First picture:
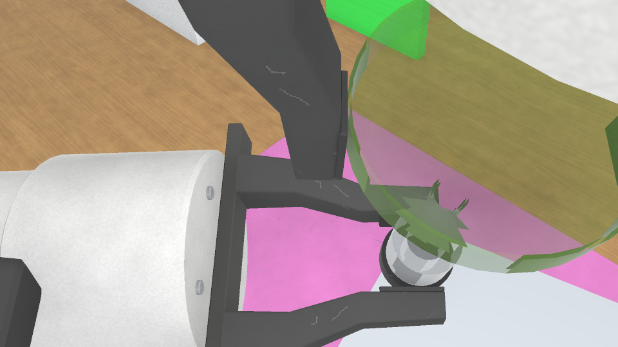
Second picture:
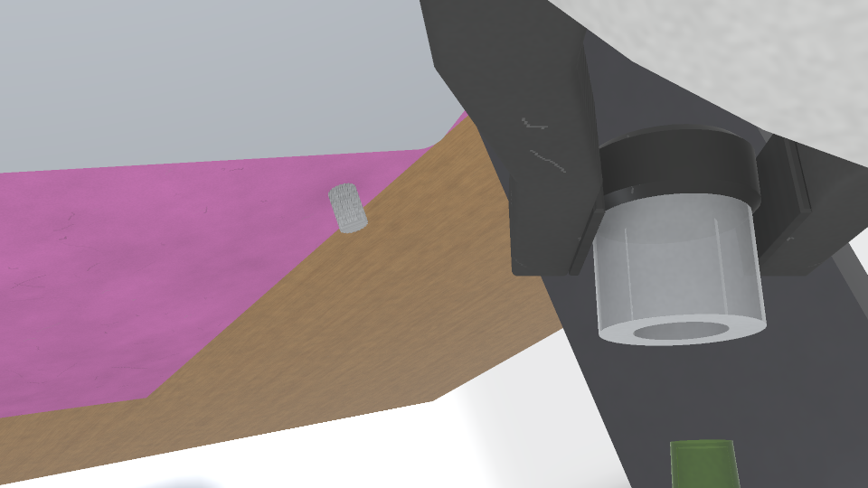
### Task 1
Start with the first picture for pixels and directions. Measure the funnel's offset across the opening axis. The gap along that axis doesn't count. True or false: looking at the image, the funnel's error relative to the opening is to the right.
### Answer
False

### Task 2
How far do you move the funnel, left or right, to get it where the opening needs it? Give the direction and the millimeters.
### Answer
1 mm right

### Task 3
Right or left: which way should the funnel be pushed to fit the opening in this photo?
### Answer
It should be pushed to the right.

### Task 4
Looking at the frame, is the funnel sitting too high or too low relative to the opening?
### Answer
Too high

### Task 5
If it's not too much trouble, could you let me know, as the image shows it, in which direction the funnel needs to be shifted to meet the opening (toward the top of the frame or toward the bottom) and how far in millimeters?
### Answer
Toward the bottom of the frame, 1 mm

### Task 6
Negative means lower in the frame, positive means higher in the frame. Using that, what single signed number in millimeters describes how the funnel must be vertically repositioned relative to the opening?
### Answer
-1 mm
